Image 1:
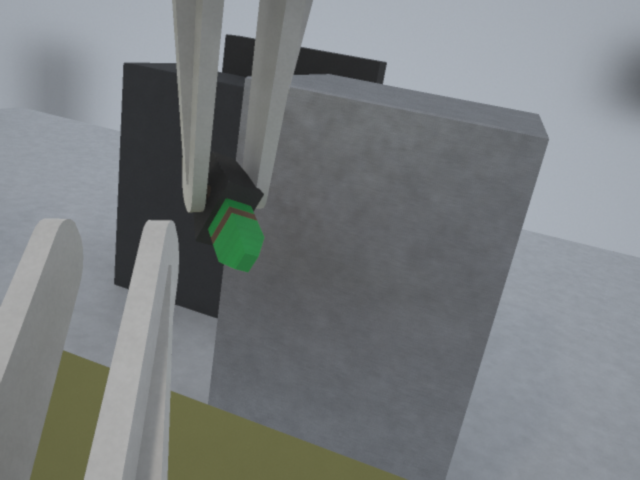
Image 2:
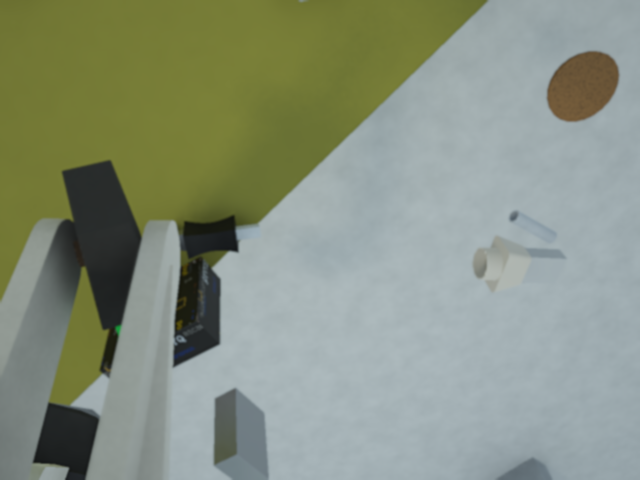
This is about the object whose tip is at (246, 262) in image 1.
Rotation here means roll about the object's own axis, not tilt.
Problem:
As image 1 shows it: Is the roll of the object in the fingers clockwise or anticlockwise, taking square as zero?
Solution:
clockwise
